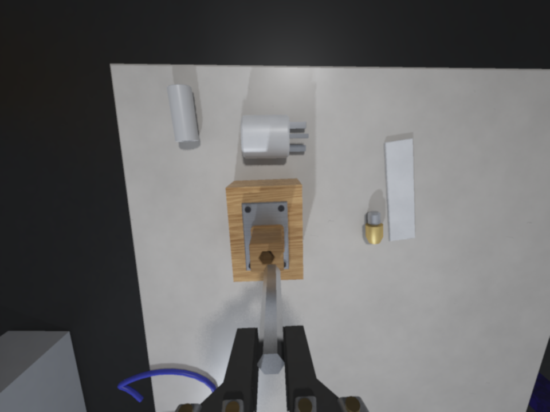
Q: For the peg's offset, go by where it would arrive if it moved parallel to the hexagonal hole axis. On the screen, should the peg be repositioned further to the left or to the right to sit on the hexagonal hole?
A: It should be repositioned further to the left.
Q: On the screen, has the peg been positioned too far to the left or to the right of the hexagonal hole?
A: It has been positioned too far to the right.
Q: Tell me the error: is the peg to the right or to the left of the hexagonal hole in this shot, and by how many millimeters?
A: To the right, 4 millimeters
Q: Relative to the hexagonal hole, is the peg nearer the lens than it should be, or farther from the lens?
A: Farther
